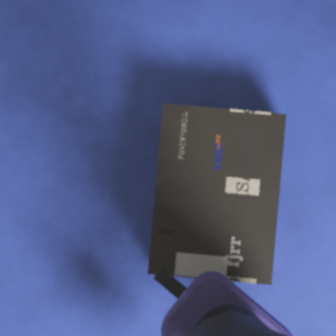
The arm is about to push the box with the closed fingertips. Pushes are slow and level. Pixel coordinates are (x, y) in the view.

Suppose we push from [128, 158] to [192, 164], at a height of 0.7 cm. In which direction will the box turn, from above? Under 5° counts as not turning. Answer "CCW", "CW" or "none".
CW
